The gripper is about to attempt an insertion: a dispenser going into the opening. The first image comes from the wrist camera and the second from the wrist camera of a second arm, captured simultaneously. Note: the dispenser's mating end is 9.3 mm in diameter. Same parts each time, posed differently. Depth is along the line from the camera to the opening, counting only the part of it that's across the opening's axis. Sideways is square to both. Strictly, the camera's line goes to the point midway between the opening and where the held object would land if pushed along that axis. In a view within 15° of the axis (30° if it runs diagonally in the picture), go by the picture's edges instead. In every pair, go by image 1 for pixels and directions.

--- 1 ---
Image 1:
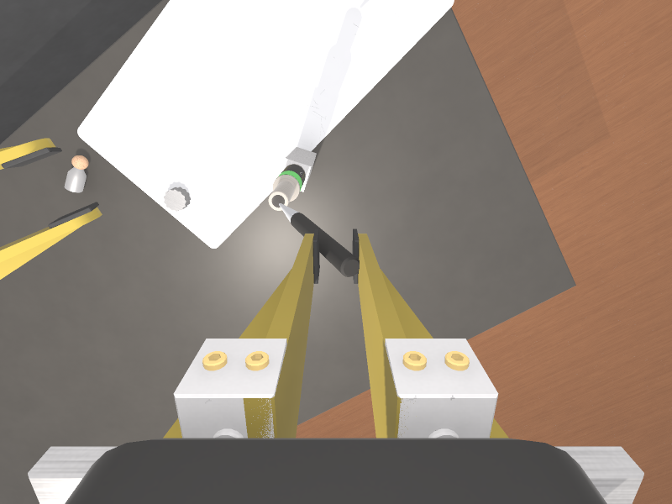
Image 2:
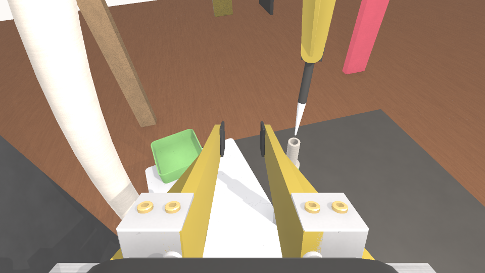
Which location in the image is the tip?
[280, 204]
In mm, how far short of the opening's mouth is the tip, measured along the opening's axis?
9.1 mm

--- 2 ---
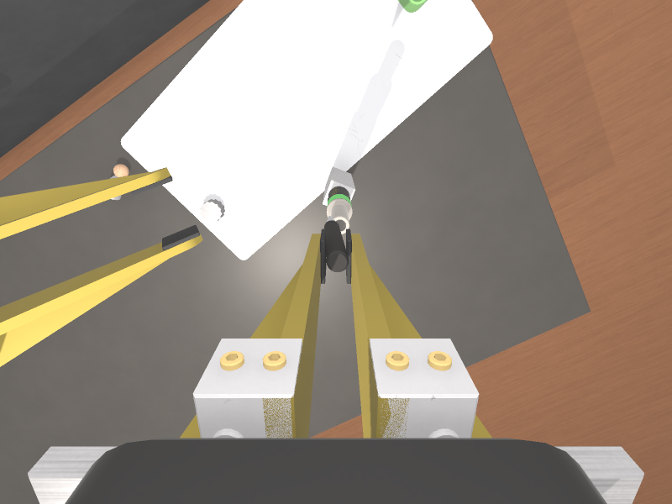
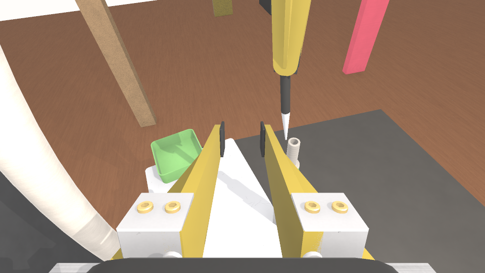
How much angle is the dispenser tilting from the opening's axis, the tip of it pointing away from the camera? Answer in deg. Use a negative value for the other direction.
+5
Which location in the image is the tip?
[329, 217]
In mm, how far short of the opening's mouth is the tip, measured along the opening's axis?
9.6 mm

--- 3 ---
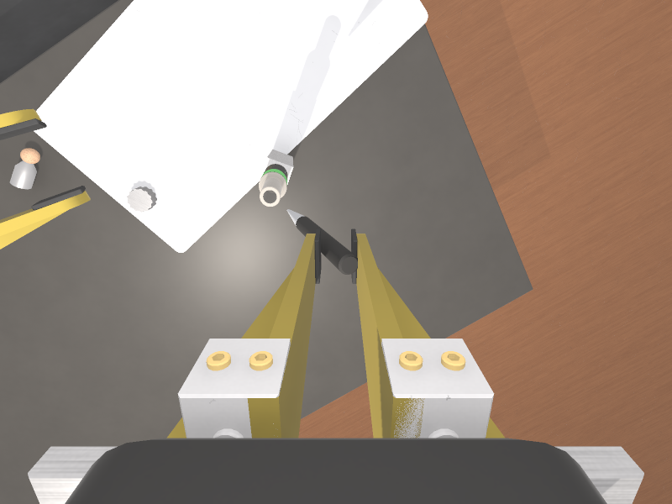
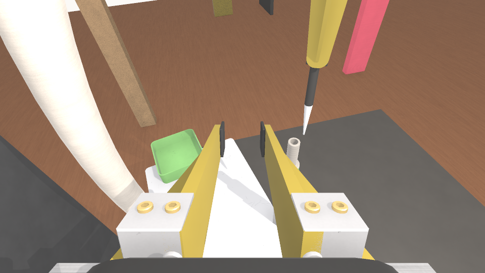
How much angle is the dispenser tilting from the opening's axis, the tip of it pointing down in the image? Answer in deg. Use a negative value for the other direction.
+1
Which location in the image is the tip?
[288, 210]
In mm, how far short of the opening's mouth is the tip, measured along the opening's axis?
2.6 mm

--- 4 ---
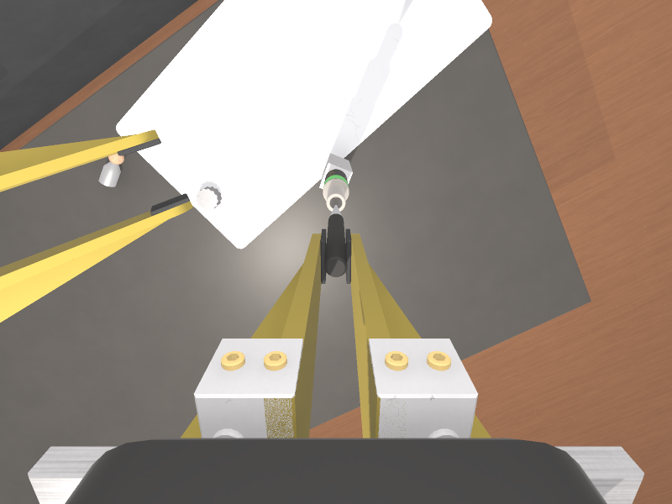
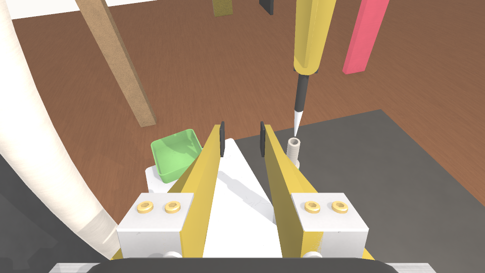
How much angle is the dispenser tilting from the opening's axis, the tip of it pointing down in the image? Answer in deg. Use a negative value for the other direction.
0
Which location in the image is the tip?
[336, 206]
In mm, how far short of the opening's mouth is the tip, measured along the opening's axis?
10.3 mm

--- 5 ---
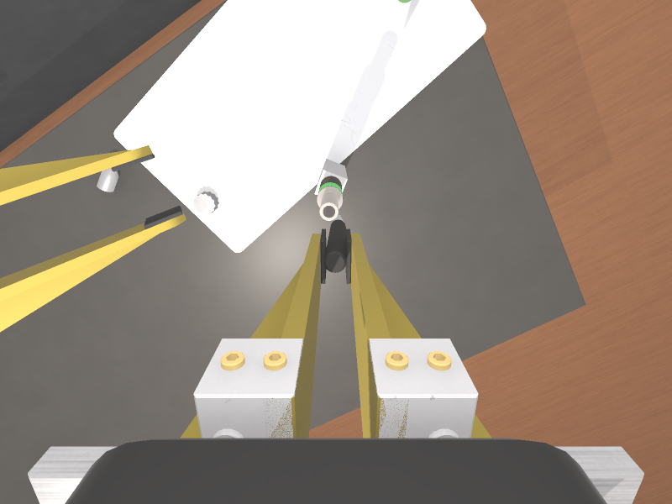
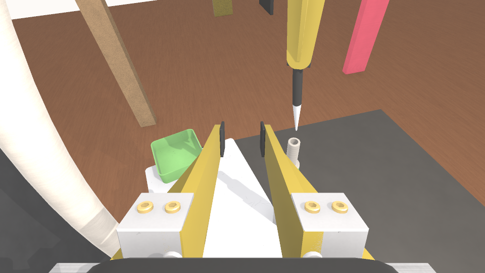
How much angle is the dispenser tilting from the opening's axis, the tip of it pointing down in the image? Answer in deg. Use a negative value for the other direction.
+5
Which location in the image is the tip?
[339, 216]
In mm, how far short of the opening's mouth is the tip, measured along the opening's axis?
12.3 mm
